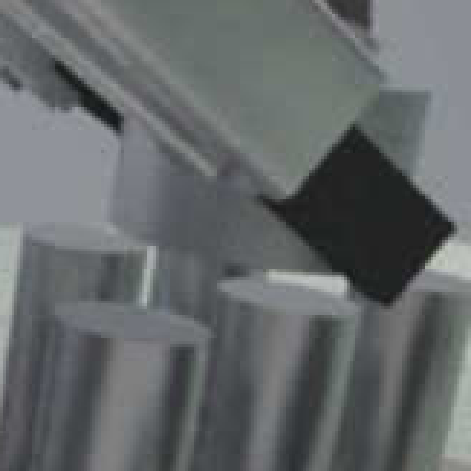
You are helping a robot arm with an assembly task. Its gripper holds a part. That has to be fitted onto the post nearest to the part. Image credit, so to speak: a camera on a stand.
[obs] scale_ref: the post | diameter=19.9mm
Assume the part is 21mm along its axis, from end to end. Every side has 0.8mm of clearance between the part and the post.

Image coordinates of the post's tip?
(132, 322)
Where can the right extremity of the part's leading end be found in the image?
(396, 263)
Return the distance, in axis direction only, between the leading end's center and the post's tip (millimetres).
12.5
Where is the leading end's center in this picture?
(250, 240)
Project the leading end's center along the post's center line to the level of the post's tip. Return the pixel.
(232, 338)
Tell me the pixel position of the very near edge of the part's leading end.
(250, 267)
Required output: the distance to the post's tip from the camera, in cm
20.2 cm
